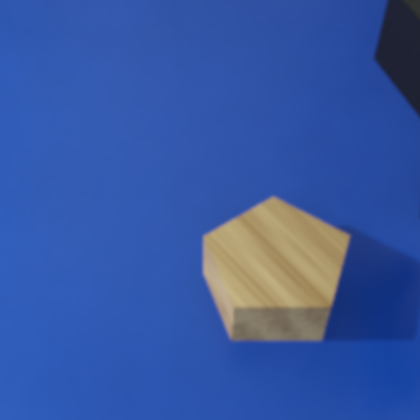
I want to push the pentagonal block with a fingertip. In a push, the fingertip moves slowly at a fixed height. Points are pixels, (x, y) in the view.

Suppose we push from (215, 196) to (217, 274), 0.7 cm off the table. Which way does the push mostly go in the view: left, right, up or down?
down

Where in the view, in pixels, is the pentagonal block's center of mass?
(275, 273)

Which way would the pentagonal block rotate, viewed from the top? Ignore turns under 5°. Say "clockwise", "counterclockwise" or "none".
counterclockwise
